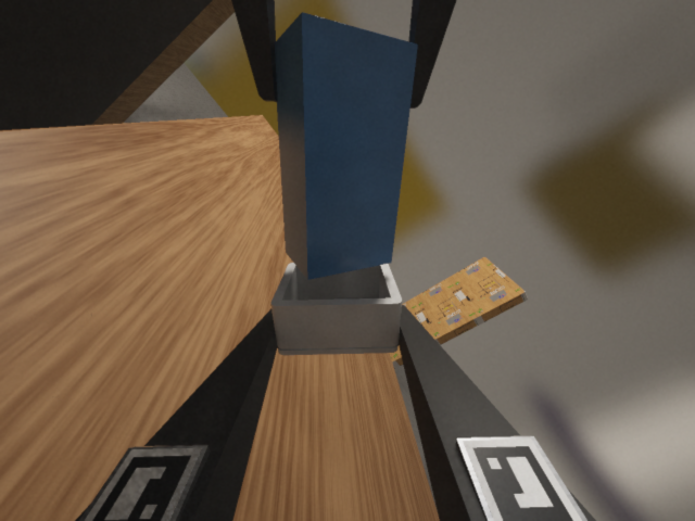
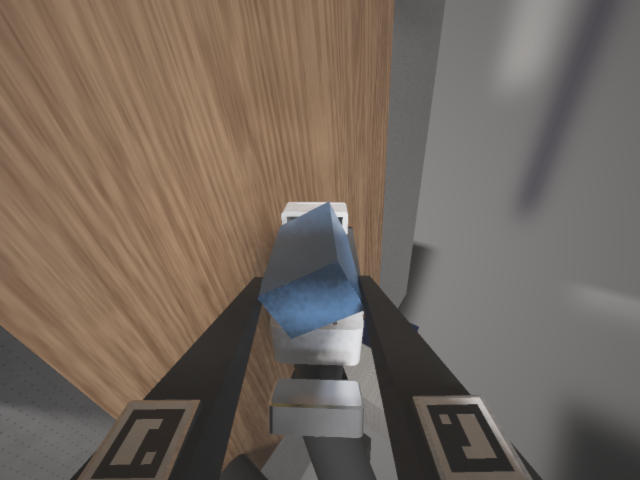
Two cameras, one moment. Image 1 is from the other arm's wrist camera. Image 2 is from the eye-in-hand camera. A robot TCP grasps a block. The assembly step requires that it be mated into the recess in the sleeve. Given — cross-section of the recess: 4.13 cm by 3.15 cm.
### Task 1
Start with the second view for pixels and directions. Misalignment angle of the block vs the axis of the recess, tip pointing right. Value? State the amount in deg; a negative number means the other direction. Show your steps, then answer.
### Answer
Tip at (314, 230)
50 mm back along its center line: (313, 269)
If it were straight, that would be at (308, 268)
The difference has a component of 5.1 px right
At about 1.87 px/mm, that's 5.1 / 1.87 = 2.7 mm
Its tail end leans asin(2.7 / 50) = 3° that way, so its tip points left
So: -3

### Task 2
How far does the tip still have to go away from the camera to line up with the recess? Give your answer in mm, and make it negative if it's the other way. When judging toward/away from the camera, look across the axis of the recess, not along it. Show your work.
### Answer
The second view: tip at (314, 230), recess at (314, 236)
The first view: tip at (337, 257), recess at (337, 279)
Let g be the gap along the axis, d the offset away from the second view's camera, and s the offset to the right in the second view
s ≈ -1.2 mm
In the second view it looks -4.1 mm out along the axis: 0.43 g + 0.9 d + 0.01 s = -4.1
In the first view it looks 9.8 mm out along the axis: 0.89 g - 0.46 d - 0.09 s = 9.8
Solving: g = 6.9 mm, d = -7.8 mm
So: 7.8

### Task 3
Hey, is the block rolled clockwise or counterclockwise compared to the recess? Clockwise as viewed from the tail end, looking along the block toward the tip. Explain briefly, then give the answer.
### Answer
Across its tip, its midline runs from (290, 241) to (338, 218)
Matched to the recess, that would run from (287, 230) to (340, 230)
So it's rolled about 27° counterclockwise
So: counterclockwise

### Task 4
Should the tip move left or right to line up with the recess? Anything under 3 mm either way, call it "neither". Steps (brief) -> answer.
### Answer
Tip at (314, 230), recess at (314, 236)
Gap along the axis ≈ 7.0 mm
Pushed straight in, it lands at (314, 226)
Its miss has a component of 1.6 px left
Scale that way ≈ 1.33 px/mm
Offset = 1.6 / 1.33 = 1.2 mm
So: neither

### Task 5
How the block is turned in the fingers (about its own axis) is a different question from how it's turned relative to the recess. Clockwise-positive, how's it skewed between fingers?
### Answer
-27°
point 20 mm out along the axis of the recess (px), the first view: (335, 235)
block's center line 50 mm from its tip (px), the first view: (340, 134)
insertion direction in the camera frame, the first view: [0.01, 0.92, 0.40]
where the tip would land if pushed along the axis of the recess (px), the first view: (337, 271)

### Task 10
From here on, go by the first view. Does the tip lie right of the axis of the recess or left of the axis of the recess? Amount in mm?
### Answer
right, 0.2 mm
